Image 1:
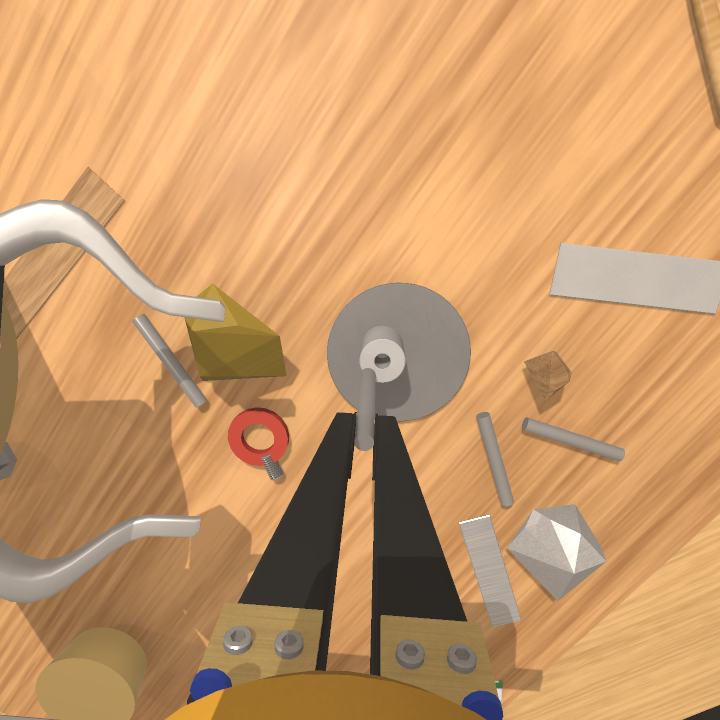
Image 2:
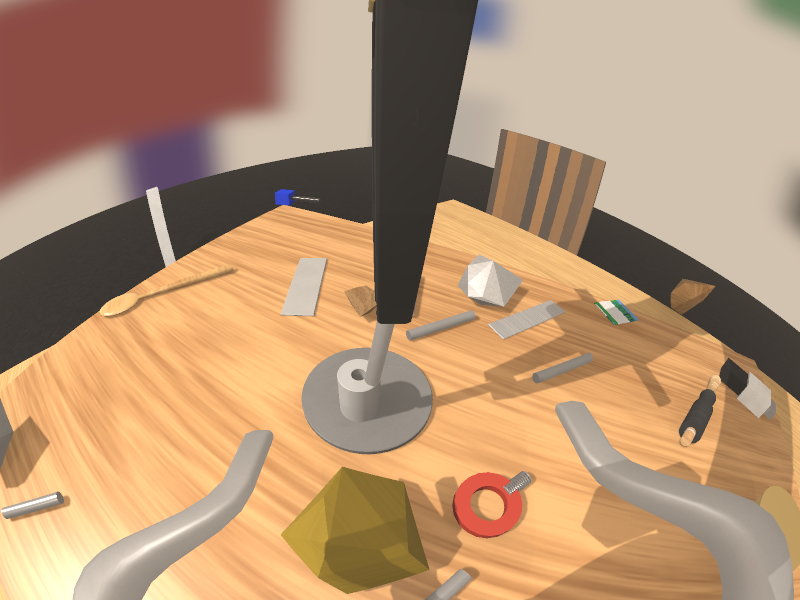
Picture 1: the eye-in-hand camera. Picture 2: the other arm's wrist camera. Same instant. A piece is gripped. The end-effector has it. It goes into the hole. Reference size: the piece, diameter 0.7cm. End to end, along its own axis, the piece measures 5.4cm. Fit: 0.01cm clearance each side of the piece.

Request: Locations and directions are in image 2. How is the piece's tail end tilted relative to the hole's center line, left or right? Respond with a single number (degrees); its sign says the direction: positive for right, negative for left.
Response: 7.6

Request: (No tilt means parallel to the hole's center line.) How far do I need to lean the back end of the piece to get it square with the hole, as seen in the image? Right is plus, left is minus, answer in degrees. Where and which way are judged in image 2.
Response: -7.6°

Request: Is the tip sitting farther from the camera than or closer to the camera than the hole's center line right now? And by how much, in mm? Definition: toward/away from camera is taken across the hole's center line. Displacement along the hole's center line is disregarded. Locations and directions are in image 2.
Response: Closer, 6 mm

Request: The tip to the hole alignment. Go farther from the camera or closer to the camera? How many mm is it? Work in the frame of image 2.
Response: Farther, 6 mm
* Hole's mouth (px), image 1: [382, 361]
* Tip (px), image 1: [368, 374]
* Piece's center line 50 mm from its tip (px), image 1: [364, 437]
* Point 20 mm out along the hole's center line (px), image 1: [382, 375]
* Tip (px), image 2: [372, 380]
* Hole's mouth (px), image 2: [358, 374]
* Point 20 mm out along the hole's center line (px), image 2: [358, 344]
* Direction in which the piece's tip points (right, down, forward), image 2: [-0.20, 0.80, 0.57]
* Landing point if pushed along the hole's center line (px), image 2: [372, 383]
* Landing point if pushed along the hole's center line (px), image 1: [368, 372]

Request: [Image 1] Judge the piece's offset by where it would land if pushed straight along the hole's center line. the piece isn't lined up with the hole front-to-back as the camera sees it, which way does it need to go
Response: forward, toward the camera
